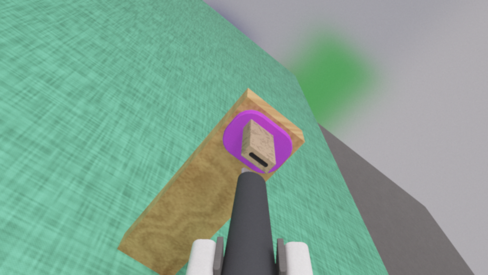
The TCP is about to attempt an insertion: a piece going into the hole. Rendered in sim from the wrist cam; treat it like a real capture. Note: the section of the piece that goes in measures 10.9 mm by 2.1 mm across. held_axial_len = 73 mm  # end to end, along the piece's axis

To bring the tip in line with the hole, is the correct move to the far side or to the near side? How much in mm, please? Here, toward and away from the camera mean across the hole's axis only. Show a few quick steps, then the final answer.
Tip at (252, 173), hole at (258, 159)
Gap along the axis ≈ 6.9 mm
Pushed straight in, it lands at (252, 166)
Its miss has a component of 6.6 px to the far side
Scale that way ≈ 1.87 px/mm
Offset = 6.6 / 1.87 = 3.5 mm
Final answer: 3.5 mm to the near side

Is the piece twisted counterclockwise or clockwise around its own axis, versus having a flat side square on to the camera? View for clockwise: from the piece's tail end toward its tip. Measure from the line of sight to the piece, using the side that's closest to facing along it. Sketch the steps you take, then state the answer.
Across its tip, its midline runs from (242, 168) to (261, 178)
Square to the camera, that would run from (241, 173) to (263, 173)
So it's rolled about 30° clockwise
Final answer: Clockwise

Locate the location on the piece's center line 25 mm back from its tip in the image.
(251, 204)

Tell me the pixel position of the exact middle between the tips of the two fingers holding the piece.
(249, 256)

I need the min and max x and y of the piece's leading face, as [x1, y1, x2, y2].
[241, 166, 262, 180]

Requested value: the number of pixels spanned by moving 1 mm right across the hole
2.1

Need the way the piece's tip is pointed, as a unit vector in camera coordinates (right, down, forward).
[0.03, -0.41, 0.91]

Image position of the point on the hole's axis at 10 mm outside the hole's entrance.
(258, 170)

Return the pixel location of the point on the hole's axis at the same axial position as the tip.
(258, 166)

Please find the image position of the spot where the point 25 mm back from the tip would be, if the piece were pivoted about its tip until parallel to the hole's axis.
(251, 205)

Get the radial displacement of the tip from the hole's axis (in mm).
4.6
